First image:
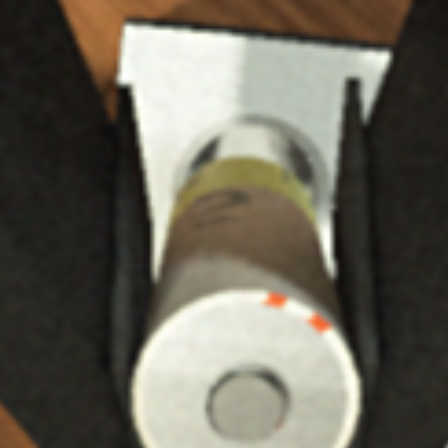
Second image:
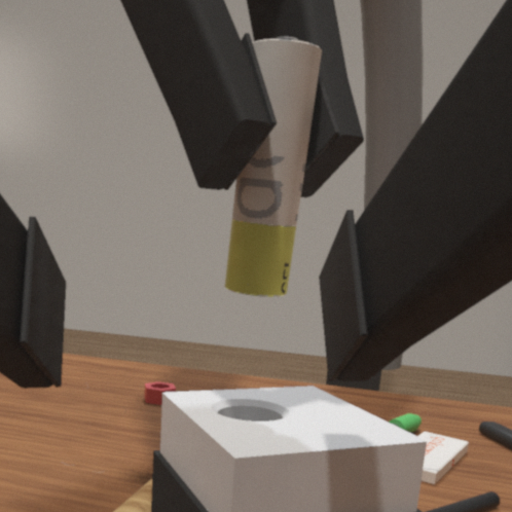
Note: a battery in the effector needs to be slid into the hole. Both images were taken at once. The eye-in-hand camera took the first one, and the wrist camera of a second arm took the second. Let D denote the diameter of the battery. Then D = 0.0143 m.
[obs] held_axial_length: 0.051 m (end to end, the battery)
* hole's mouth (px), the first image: (251, 194)
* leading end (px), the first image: (242, 226)
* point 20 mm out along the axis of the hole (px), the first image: (254, 214)
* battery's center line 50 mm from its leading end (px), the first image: (246, 402)
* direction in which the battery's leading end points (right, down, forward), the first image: [-0.01, -0.38, 0.93]
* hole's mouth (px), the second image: (250, 409)
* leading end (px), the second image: (255, 290)
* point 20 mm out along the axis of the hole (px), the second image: (256, 327)
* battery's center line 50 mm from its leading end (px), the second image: (286, 46)
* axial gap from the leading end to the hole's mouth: 28.5 mm
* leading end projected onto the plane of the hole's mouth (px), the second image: (246, 410)
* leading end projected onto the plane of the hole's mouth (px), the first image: (240, 196)

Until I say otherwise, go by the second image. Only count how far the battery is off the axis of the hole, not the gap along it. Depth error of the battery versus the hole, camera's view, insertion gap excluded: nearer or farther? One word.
nearer

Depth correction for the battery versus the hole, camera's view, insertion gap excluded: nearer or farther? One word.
farther

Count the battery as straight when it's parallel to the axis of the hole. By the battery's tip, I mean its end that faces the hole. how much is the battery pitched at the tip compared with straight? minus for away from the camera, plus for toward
-5°

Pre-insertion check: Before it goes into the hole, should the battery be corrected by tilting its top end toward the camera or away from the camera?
Its top end should be tilted 5° away from the camera.

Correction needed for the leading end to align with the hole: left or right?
right

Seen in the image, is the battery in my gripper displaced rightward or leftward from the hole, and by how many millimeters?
Leftward, 0.9 mm

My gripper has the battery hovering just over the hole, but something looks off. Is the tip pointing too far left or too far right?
Too far left.

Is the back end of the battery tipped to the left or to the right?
right

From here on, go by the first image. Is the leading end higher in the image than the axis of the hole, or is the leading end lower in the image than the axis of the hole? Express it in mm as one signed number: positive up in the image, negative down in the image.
-0.3
